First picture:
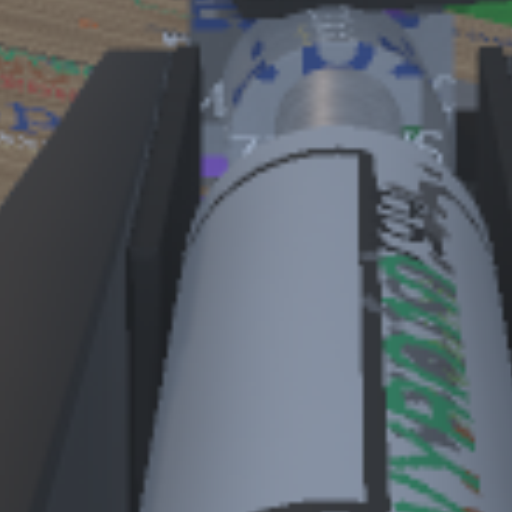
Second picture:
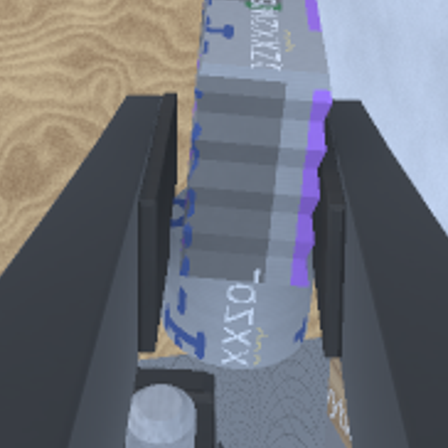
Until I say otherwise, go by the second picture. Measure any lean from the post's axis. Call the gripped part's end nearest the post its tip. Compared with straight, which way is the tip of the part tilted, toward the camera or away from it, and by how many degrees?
Toward the camera, 5°
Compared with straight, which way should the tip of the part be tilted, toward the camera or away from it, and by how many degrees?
Away from the camera, 5°
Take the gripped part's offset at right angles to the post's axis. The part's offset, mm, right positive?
7.5 mm
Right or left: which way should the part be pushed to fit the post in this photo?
It should be pushed to the left.
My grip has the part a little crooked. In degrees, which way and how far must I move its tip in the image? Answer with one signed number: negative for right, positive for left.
-3°
